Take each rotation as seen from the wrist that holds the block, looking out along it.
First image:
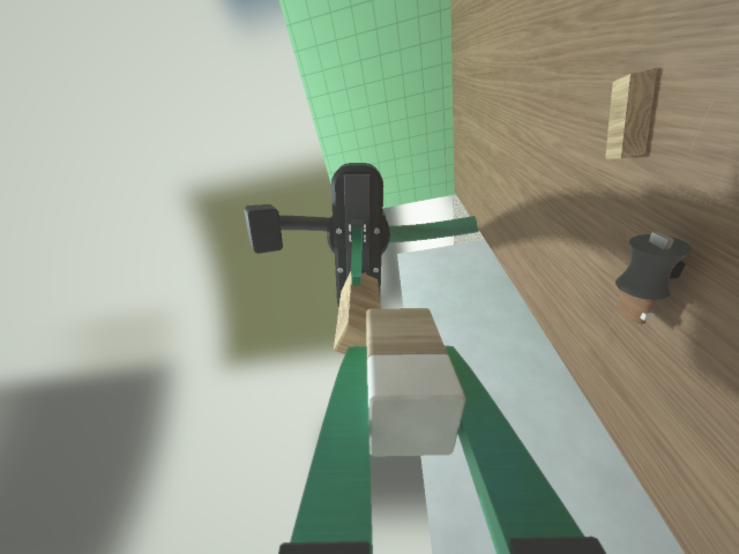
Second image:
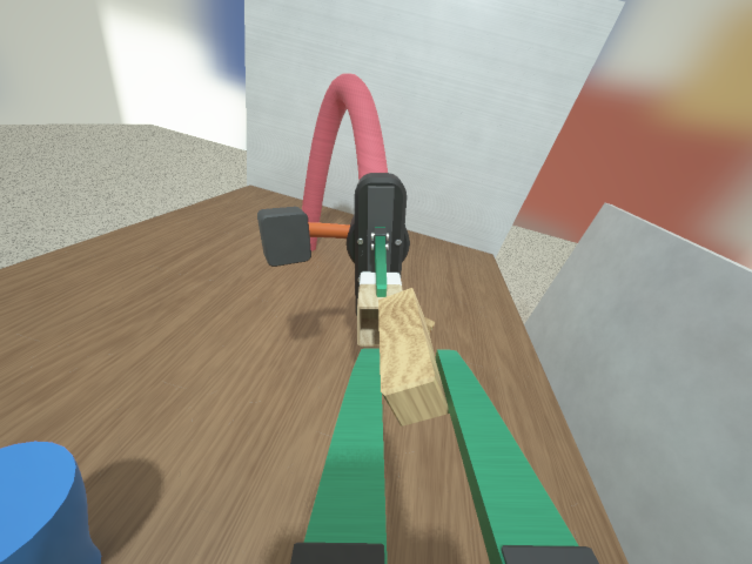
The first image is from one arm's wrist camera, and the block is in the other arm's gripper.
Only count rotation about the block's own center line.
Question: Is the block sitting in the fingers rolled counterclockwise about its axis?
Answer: yes

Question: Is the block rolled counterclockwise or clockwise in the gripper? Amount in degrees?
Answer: counterclockwise, 24 degrees
